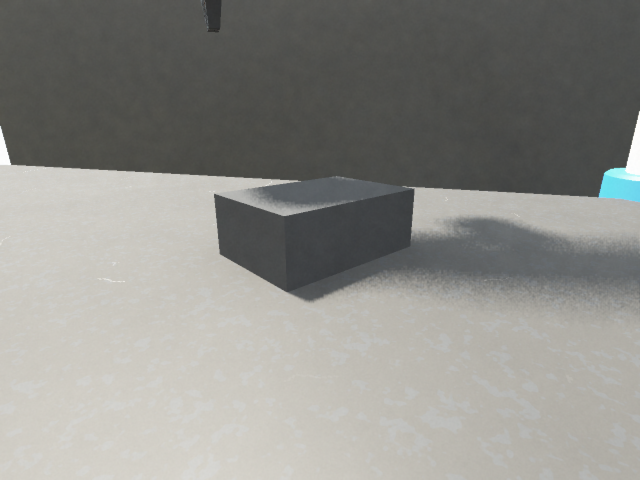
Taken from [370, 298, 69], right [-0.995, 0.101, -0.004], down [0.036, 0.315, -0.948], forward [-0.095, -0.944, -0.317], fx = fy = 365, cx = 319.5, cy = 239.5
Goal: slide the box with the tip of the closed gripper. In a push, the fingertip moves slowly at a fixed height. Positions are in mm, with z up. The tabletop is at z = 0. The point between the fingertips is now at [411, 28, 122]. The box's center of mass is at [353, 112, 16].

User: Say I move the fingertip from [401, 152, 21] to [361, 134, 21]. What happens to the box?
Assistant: It slides, and turns counterclockwise by about 5° (seen from above).
